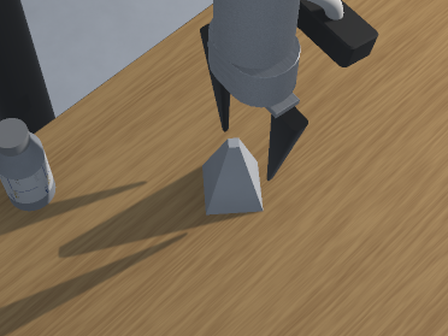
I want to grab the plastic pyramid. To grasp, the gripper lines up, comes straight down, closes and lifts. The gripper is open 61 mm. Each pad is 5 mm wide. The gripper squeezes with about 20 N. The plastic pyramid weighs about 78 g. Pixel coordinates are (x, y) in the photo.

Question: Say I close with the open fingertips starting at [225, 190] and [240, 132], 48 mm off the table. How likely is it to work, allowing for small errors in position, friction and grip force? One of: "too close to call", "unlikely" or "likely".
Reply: likely
